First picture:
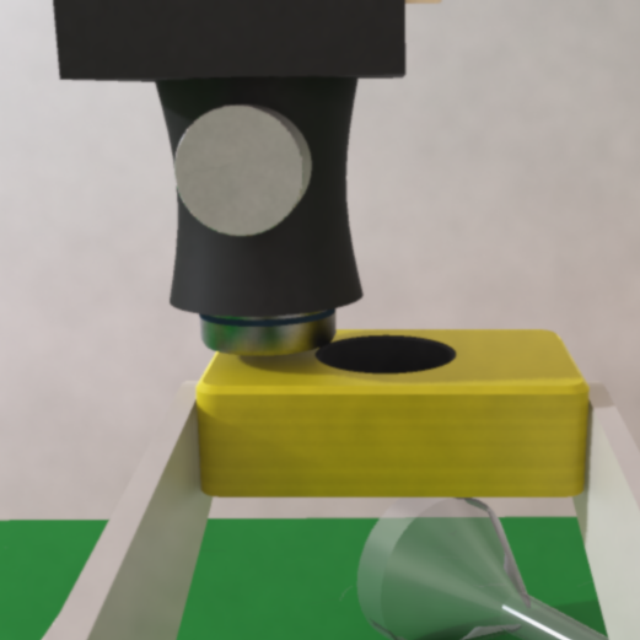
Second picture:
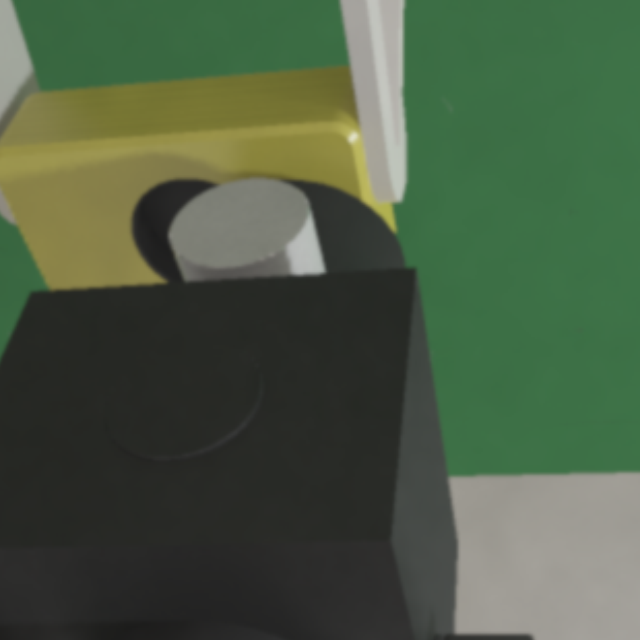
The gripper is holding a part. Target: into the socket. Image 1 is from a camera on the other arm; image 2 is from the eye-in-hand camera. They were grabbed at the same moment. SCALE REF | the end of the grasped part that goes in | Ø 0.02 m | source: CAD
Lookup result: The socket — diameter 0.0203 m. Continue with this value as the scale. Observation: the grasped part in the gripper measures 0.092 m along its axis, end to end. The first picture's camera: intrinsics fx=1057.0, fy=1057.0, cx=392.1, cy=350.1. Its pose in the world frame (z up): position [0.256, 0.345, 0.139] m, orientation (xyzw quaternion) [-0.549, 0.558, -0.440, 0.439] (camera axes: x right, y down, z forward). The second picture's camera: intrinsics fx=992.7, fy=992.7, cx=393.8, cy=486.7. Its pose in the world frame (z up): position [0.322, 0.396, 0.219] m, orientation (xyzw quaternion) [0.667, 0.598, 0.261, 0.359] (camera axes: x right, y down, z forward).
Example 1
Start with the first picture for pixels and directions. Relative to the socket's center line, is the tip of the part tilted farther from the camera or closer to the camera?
Closer

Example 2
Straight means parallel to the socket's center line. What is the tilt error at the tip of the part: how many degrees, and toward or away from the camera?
2° toward the camera

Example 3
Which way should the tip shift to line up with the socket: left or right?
Right

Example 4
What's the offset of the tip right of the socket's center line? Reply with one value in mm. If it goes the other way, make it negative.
-17.3

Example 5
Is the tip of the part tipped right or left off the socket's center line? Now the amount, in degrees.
1 deg right

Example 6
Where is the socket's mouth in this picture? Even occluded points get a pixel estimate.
(385,353)

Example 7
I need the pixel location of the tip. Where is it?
(269,340)

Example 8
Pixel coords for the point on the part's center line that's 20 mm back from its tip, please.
(263,204)

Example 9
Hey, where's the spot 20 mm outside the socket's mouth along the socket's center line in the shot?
(385,220)

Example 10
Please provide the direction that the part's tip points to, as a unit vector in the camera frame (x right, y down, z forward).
[0.02, 0.97, 0.24]

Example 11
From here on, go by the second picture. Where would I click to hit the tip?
(310,237)

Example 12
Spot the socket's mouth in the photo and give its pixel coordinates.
(201,240)

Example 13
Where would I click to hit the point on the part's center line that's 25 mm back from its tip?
(286,359)

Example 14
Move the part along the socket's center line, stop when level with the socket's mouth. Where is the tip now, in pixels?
(313,227)

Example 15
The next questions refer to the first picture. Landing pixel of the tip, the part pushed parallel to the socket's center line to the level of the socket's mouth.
(269,355)
